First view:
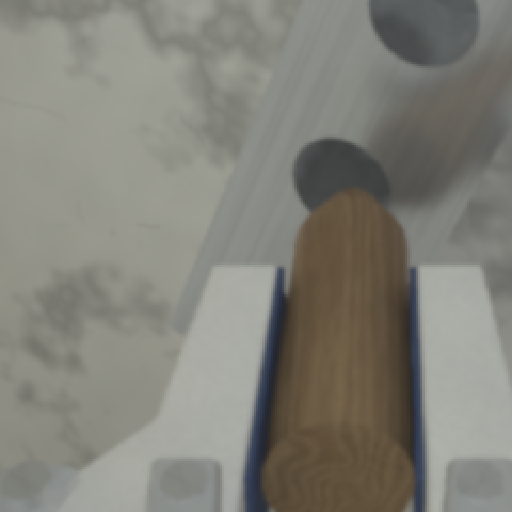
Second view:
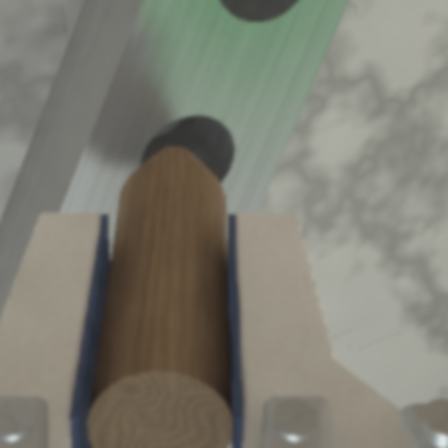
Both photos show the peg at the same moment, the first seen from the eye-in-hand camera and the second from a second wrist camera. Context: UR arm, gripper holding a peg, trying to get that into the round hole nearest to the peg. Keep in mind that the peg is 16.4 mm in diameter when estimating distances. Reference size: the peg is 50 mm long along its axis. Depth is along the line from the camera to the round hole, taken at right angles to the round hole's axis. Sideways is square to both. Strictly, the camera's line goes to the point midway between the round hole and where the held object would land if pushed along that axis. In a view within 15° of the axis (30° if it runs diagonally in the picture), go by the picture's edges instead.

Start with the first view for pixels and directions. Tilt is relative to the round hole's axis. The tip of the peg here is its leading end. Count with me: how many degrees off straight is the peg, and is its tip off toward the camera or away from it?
11 degrees, away from the camera.
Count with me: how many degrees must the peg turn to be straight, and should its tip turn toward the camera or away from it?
11 degrees, toward the camera.
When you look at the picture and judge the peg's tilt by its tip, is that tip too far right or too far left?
The tip is too far left.
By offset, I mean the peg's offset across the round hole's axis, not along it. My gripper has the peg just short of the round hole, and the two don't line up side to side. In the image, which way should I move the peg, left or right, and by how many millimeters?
Left, 3.6 mm
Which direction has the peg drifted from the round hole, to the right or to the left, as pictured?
It has drifted to the right.
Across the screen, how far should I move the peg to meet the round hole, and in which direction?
3.6 mm to the left
